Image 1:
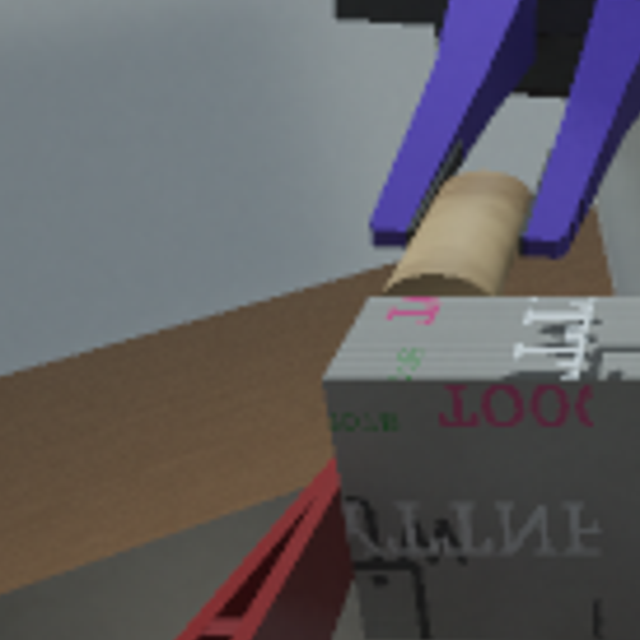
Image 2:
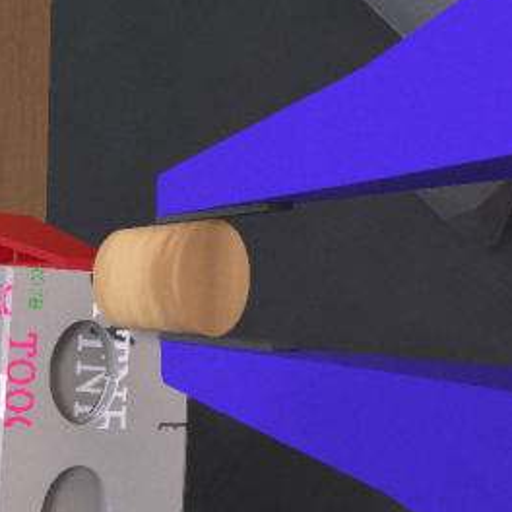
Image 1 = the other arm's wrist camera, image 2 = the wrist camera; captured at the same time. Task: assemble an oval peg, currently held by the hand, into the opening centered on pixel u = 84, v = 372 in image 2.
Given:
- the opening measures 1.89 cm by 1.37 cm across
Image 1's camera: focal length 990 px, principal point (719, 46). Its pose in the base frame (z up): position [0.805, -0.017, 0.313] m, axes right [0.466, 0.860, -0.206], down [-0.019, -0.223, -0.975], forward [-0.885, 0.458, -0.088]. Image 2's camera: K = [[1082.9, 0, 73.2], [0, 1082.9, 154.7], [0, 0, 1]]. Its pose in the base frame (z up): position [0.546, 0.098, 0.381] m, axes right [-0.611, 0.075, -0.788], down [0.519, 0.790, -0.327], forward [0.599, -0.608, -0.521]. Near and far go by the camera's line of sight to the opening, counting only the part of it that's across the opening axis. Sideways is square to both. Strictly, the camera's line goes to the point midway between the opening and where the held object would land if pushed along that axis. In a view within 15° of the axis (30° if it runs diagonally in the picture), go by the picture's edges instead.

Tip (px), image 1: (436, 308)
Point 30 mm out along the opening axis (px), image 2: (153, 387)
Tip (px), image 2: (124, 278)
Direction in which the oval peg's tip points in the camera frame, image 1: [0.00, 0.34, -0.94]
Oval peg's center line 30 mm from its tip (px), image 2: (206, 277)

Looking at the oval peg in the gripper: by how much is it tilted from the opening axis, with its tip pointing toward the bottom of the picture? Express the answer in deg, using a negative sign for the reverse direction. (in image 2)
0
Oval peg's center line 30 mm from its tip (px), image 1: (483, 206)
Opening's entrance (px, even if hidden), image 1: (532, 398)
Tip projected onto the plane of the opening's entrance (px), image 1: (397, 393)

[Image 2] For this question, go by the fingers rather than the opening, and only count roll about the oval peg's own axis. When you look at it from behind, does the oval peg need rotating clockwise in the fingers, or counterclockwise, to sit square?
counterclockwise

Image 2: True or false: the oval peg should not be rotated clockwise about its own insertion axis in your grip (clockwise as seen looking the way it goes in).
True
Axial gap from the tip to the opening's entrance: 18.2 mm
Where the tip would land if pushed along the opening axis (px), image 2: (85, 278)
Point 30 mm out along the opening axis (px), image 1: (567, 268)
